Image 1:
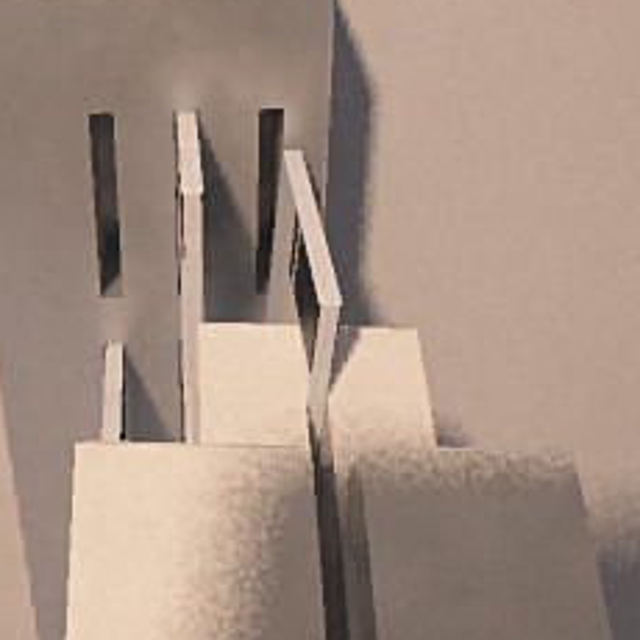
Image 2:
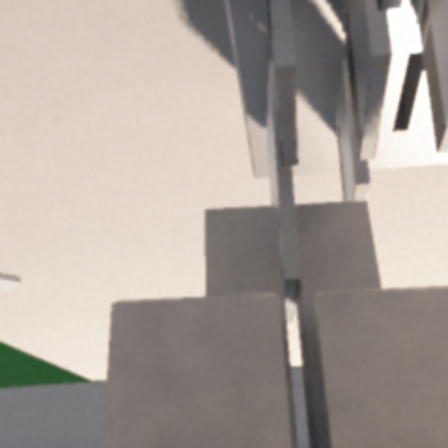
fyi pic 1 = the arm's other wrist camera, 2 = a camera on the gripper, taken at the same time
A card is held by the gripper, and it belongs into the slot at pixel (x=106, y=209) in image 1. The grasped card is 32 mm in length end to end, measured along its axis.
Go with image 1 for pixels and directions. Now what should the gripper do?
Roll the card 4 degrees counterclockwise, as seen from its rear end. Shift the card 2.04 cm left and 0.52 cm toward the camera. Then push it straight in.

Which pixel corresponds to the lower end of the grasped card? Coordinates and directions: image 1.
[281, 240]

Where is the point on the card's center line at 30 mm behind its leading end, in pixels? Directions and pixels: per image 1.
[312, 396]

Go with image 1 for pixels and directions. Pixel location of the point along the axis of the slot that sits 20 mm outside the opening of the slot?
[100, 302]

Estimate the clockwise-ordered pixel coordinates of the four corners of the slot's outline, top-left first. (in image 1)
[88, 113], [113, 112], [123, 297], [100, 298]

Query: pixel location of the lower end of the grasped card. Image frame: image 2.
[274, 101]

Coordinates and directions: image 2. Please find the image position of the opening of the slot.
[408, 95]

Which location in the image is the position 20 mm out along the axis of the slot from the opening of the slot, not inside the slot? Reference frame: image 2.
[424, 215]

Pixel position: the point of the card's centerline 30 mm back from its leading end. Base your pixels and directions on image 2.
[287, 289]

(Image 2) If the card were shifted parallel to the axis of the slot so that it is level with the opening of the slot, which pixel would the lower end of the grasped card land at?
[274, 94]

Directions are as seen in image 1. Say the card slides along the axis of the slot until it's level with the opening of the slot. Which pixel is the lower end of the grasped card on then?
[280, 236]
